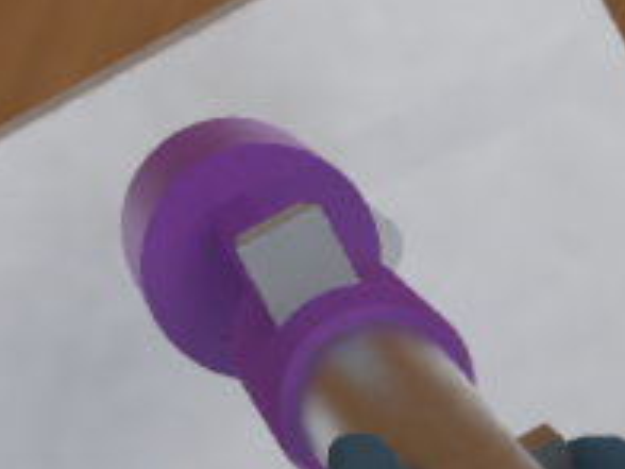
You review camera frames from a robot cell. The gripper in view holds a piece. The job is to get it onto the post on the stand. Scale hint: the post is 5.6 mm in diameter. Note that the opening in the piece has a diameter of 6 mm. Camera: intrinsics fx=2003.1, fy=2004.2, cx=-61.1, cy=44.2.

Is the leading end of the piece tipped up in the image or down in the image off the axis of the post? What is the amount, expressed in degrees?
0 degrees
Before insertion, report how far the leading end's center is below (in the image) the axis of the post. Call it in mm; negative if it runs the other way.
-1.8
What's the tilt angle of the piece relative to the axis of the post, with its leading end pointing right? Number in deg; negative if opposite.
0
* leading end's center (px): (229, 225)
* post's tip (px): (368, 247)
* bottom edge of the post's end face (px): (367, 282)
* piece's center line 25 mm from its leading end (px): (290, 297)
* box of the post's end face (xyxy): [333, 212, 403, 281]
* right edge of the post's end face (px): (403, 247)
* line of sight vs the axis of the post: 17 degrees
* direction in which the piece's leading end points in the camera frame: [-0.01, -0.10, 0.99]
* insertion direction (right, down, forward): [-0.01, -0.10, 0.99]
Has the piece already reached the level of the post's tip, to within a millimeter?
yes
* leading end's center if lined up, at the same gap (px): (368, 247)
